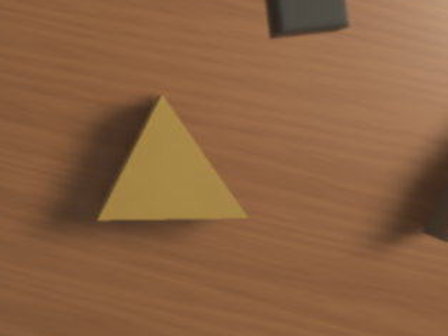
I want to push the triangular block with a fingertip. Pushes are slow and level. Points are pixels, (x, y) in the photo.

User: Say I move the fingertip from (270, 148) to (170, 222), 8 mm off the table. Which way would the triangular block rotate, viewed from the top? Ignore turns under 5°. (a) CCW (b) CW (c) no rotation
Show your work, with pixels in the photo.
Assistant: In the photo, it goes mostly left.
The center of mass is at (166, 174).
The push's line passes below the center of mass.
Pushing left, below the center of mass, turns it clockwise.
Answer: b
